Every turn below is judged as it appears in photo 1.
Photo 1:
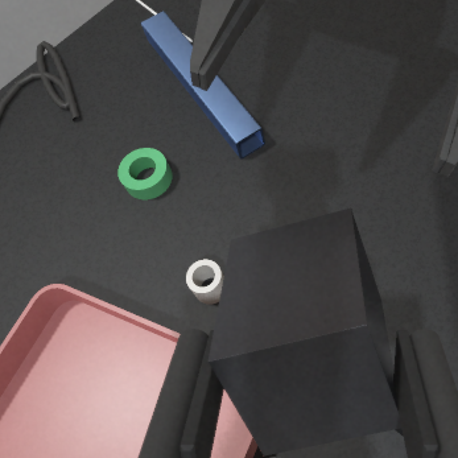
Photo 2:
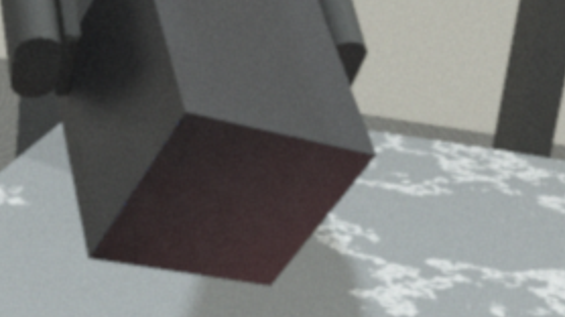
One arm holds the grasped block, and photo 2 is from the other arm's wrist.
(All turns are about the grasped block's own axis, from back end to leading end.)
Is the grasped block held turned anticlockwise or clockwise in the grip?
anticlockwise
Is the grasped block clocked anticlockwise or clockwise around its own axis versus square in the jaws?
anticlockwise
